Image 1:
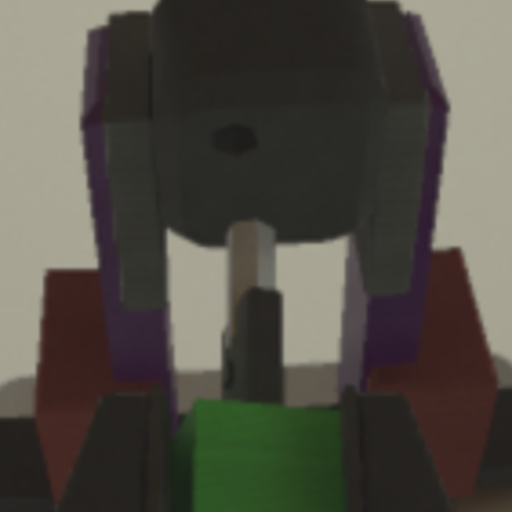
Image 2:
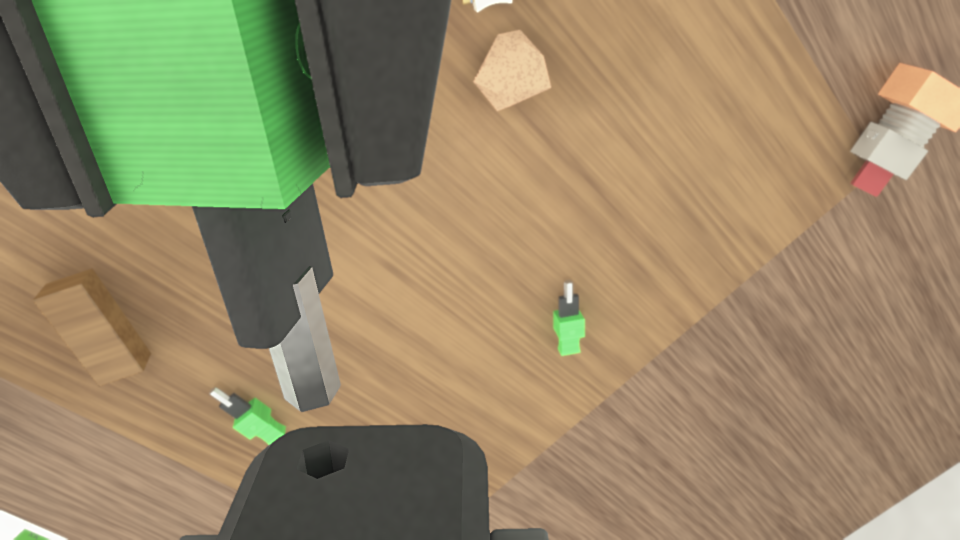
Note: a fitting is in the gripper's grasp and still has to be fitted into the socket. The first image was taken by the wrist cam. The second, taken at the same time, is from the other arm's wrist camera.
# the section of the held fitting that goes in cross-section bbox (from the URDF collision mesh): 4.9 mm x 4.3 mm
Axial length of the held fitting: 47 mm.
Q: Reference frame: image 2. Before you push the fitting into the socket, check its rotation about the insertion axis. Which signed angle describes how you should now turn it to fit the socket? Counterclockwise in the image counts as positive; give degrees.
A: +13.7°

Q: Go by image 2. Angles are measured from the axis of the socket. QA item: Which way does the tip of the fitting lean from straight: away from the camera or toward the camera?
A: The tip leans 3.0° away from the camera.

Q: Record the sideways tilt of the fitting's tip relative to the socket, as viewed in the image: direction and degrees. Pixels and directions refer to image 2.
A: Right, 4.8°

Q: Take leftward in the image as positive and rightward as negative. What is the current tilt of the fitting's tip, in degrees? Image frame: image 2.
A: -4.8°

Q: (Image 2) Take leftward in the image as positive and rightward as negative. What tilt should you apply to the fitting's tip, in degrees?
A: 4.8°

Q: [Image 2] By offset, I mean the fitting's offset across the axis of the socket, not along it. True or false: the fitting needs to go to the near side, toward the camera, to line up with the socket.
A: False

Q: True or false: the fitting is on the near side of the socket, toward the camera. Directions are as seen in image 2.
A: True

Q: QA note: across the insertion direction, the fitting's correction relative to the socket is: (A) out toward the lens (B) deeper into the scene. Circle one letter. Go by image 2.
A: B
